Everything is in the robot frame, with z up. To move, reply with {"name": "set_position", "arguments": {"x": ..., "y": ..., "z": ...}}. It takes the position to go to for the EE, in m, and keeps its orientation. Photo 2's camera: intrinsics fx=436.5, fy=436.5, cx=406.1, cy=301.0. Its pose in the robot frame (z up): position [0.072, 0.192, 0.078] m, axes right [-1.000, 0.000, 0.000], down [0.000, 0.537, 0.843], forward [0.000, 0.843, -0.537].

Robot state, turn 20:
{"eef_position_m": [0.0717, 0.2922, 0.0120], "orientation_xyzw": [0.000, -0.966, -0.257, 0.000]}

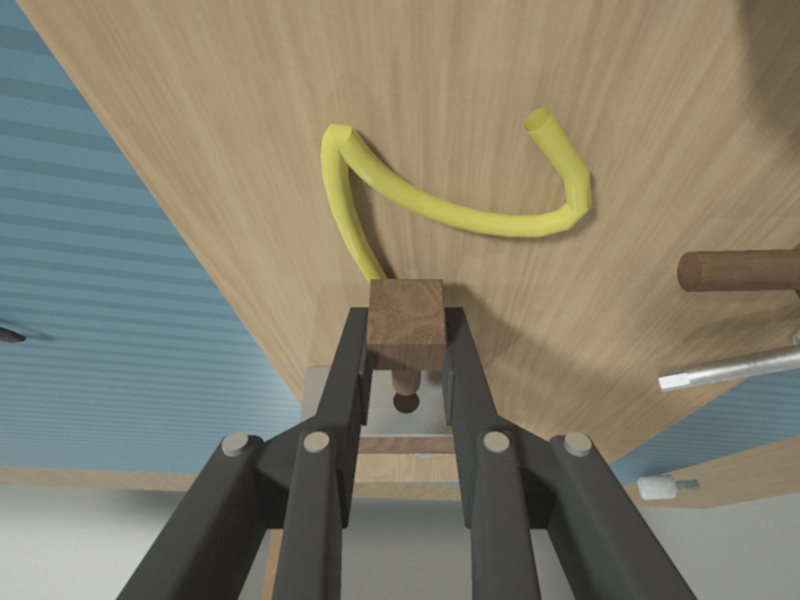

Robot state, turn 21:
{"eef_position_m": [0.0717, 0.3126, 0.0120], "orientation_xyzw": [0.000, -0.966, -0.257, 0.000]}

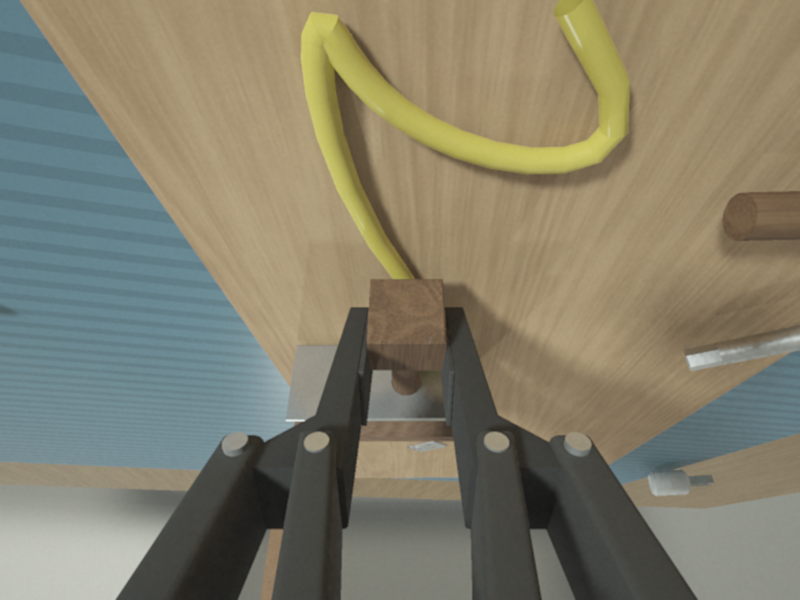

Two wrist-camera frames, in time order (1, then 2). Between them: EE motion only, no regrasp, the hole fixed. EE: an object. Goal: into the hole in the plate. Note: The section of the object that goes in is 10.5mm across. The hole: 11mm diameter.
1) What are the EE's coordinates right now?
[0.0717, 0.3126, 0.0120]
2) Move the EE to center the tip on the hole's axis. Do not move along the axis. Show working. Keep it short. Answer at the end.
Now at [0.0717, 0.3126, 0.0120]
Move by [0.0000, 0.0000, -0.0002]
x: 0.0717 + 0.0000 = 0.0717
y: 0.3126 + 0.0000 = 0.3126
z: 0.0120 - 0.0002 = 0.0118
=> {"name": "set_position", "arguments": {"x": 0.0717, "y": 0.3126, "z": 0.0118}}
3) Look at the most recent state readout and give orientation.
[0.000, -0.966, -0.257, 0.000]
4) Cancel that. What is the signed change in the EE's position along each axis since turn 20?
[0.0000, 0.0204, 0.0000]
